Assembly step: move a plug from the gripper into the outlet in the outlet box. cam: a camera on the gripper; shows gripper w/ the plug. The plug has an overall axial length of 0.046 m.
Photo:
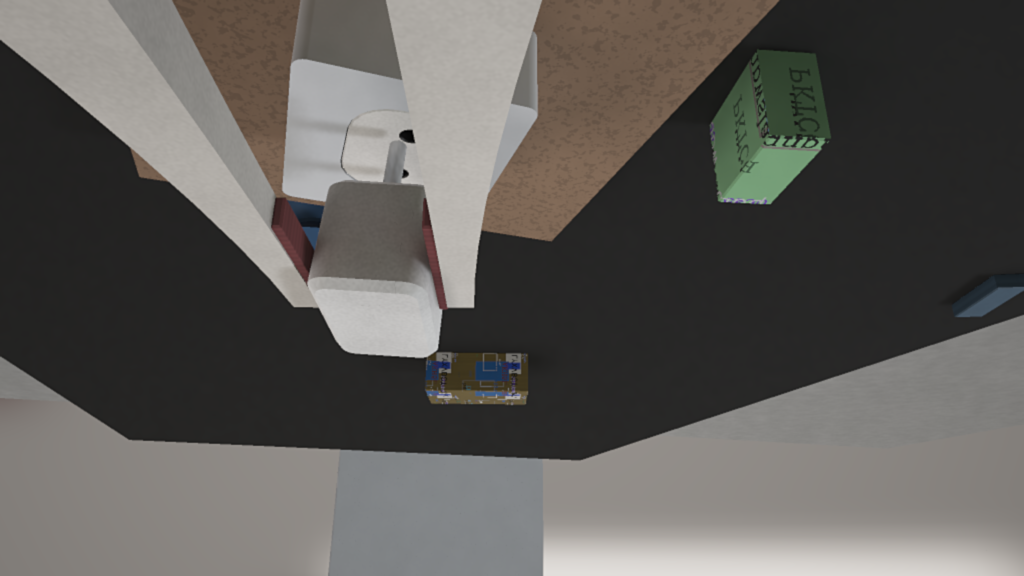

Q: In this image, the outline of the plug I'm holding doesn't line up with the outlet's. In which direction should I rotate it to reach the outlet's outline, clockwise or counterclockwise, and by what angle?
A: Clockwise, 18°.
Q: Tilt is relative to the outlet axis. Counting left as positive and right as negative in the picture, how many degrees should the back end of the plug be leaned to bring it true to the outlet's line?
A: -4°
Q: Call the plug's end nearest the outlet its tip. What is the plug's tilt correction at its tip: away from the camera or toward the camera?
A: The tip needs 6° toward the camera.
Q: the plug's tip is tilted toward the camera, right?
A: no
